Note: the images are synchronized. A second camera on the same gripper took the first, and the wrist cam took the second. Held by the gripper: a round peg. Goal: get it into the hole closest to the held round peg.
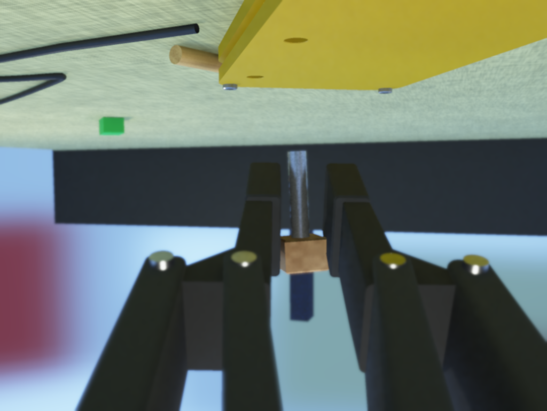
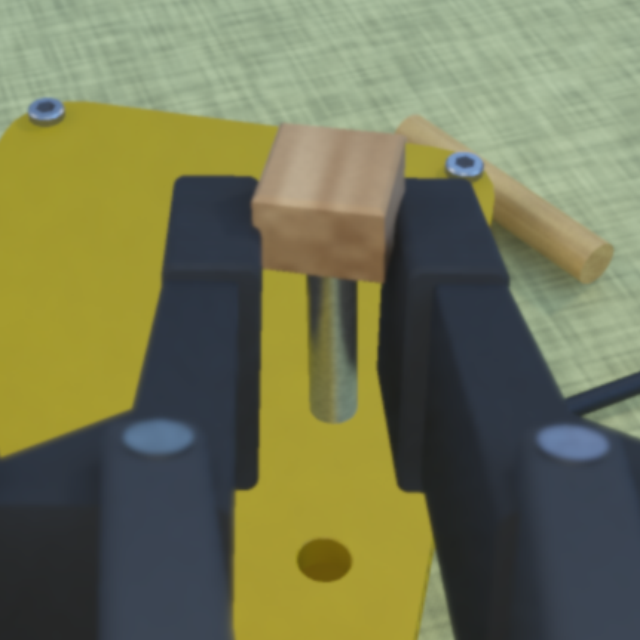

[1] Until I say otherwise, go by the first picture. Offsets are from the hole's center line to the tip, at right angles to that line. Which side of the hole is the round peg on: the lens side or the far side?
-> the lens side
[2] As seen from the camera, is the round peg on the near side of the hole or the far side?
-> near
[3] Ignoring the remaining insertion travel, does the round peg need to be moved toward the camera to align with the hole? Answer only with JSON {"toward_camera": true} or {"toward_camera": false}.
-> {"toward_camera": false}
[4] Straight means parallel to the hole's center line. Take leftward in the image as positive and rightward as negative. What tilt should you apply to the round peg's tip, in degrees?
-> -2.2°
